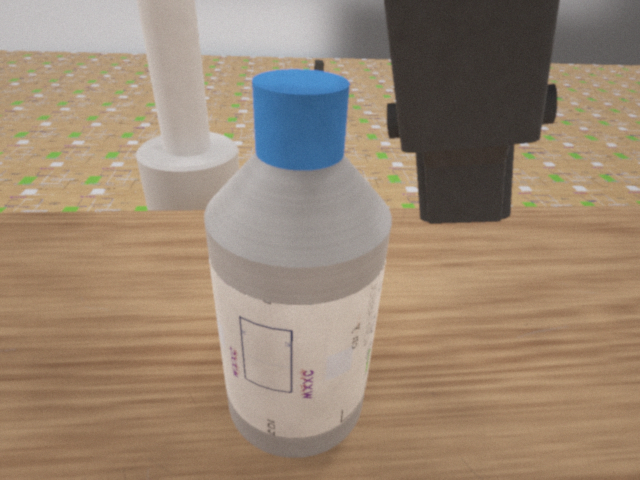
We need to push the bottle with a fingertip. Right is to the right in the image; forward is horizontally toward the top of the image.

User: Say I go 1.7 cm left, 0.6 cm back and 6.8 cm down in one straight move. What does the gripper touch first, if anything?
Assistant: The bottle
